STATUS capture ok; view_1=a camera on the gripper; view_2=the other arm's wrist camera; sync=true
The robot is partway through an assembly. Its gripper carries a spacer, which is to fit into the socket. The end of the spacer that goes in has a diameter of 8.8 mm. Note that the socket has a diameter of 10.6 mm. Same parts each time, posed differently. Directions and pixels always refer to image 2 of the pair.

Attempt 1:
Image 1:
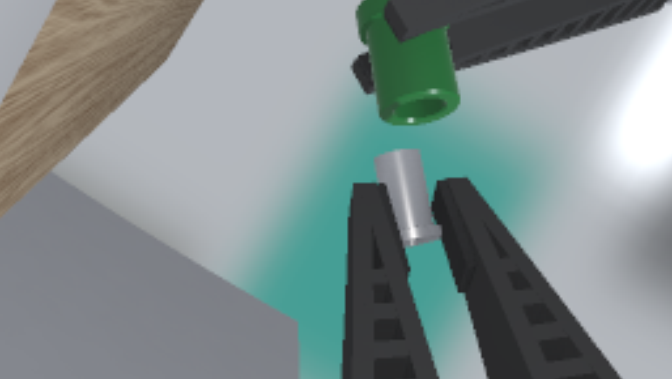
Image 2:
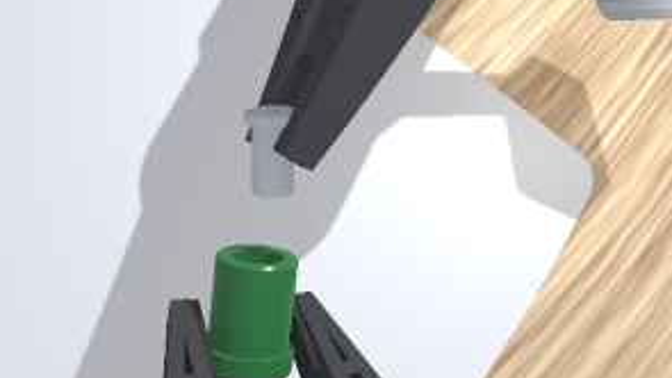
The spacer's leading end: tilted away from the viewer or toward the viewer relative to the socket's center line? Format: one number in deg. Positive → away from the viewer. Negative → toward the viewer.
+6.1

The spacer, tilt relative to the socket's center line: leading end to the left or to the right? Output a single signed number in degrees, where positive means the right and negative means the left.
+4.3

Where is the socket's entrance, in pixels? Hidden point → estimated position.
(257, 255)

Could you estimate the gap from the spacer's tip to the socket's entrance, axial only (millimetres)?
11.2 mm

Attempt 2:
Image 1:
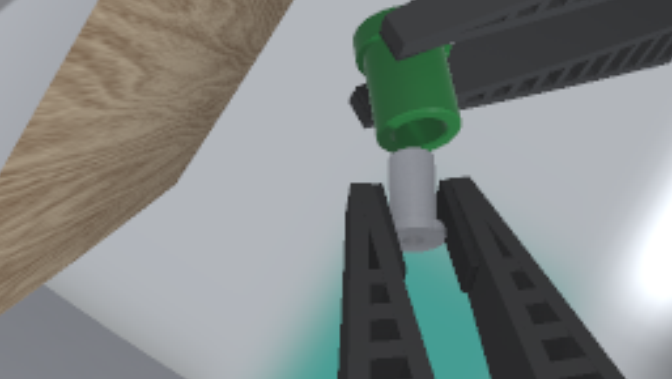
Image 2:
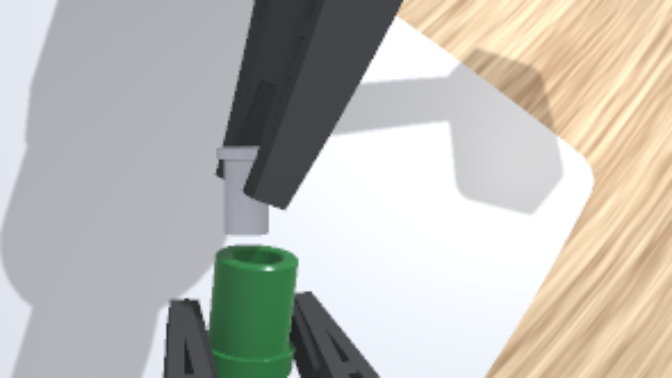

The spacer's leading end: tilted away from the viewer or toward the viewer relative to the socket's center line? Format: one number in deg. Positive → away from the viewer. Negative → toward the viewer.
-5.9

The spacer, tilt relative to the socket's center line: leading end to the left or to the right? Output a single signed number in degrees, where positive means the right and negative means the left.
+4.4

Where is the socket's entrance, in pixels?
(257, 255)

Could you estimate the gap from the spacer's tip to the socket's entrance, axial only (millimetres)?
4.3 mm
